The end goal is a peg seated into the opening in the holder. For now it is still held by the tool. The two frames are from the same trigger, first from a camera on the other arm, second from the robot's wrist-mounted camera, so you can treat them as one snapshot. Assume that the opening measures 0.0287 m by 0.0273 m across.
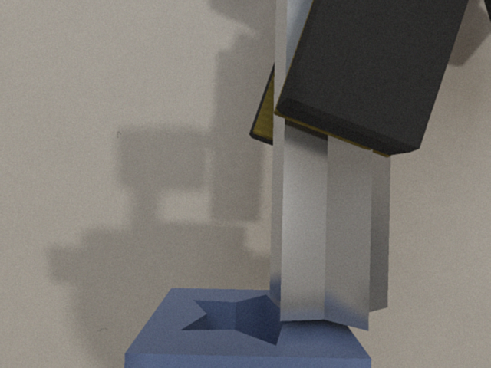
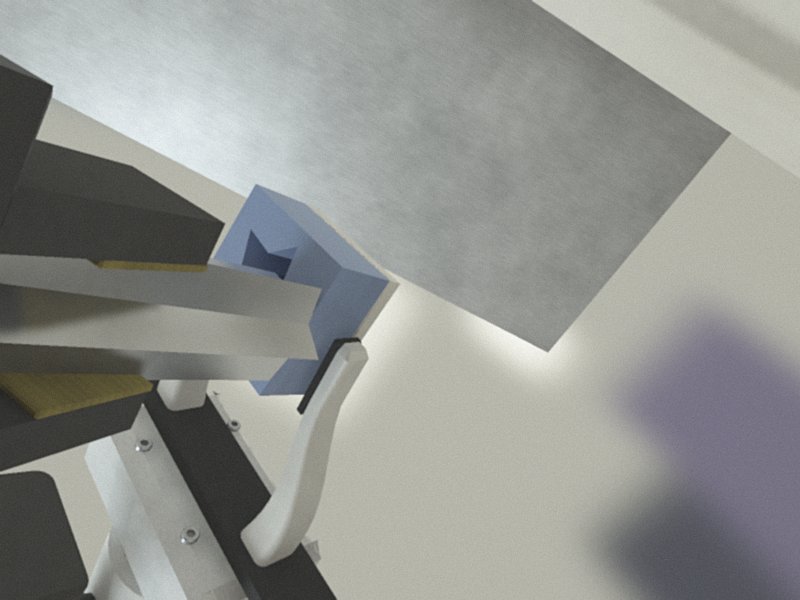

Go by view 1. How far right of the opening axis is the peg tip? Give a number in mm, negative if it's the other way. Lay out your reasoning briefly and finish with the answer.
Tip at [325, 307], opening at [247, 314]
Gap along the axis ≈ 2.0 mm
Pushed straight in, it lands at [325, 317]
Its miss has a component of 78.0 px right
Scale that way ≈ 4.96 px/mm
Offset = 78.0 / 4.96 = 15.7 mm
=> 15.7

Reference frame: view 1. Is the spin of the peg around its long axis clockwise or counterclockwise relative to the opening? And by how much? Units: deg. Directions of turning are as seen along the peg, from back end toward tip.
counterclockwise, 4°

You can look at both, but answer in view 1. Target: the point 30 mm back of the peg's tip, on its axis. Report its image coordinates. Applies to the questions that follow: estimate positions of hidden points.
[328, 159]

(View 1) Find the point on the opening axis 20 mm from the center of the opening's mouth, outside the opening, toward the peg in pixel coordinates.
[249, 216]

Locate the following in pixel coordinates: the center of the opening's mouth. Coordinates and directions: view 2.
[257, 285]

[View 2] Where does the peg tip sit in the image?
[284, 325]

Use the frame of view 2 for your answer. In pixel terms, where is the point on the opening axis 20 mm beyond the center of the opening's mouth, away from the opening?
[184, 270]

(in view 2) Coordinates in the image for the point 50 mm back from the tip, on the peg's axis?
[34, 294]

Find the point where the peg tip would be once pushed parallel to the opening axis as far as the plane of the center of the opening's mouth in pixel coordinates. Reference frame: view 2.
[291, 326]
